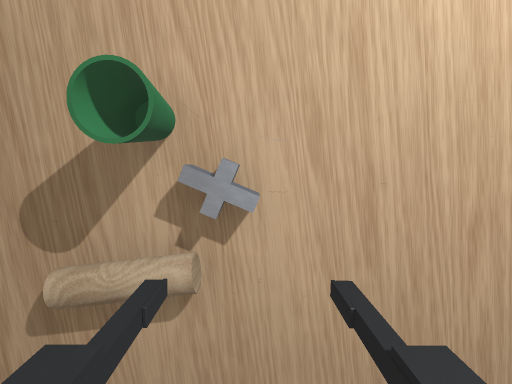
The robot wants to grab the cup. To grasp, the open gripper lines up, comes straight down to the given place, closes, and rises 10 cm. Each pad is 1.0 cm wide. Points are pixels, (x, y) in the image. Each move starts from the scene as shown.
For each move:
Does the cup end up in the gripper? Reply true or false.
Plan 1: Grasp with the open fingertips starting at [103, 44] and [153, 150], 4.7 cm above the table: true
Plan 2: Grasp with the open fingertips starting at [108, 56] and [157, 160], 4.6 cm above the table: true
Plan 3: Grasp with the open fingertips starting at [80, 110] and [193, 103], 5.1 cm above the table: true
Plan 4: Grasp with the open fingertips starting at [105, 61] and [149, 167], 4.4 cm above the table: true
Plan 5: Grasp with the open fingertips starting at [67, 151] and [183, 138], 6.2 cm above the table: false
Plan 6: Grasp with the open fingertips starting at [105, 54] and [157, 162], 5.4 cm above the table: true
